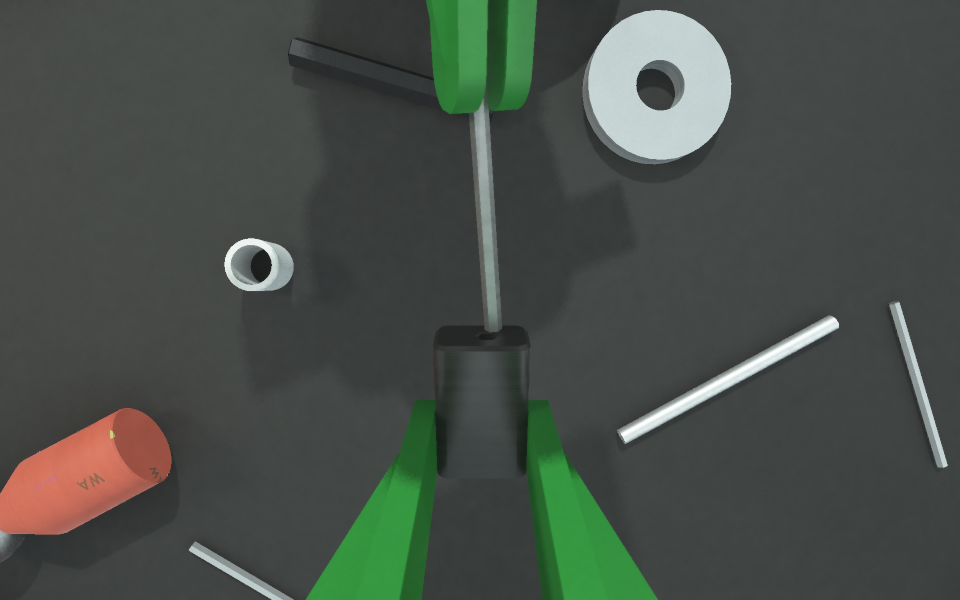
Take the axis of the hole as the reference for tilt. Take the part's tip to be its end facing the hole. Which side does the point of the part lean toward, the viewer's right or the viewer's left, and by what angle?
The viewer's right, 4°
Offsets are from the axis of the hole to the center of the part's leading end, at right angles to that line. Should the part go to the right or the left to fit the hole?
It should go to the left.
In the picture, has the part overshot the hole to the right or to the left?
It has overshot to the right.
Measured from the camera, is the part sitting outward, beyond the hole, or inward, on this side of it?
Outward
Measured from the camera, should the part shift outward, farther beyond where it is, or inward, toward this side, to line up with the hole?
Inward
